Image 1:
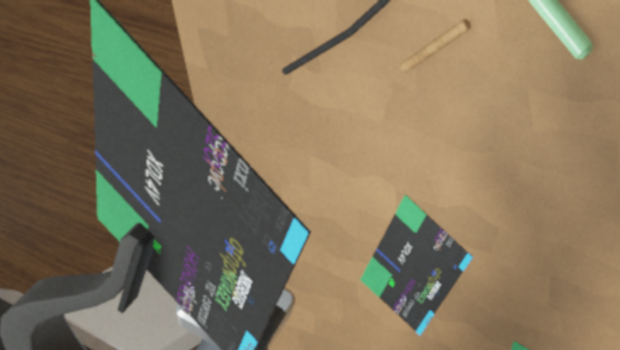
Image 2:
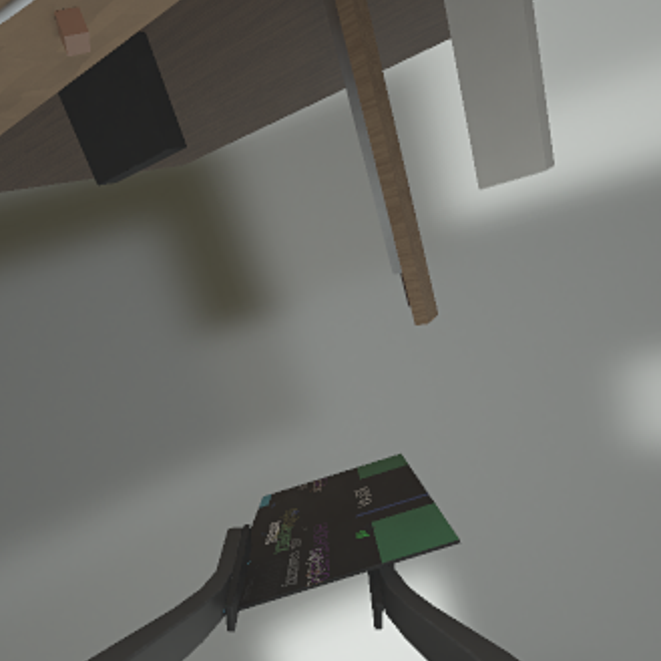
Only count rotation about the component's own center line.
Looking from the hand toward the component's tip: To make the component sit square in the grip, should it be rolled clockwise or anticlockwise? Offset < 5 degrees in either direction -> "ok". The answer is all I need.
clockwise
